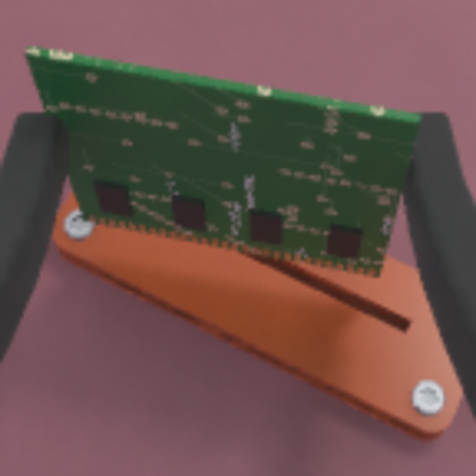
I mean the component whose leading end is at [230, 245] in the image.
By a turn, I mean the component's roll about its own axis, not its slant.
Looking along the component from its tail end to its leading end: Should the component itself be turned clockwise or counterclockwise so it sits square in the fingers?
Counterclockwise
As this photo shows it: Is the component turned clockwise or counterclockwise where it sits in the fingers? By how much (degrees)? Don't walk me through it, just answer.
Clockwise, 11.2°
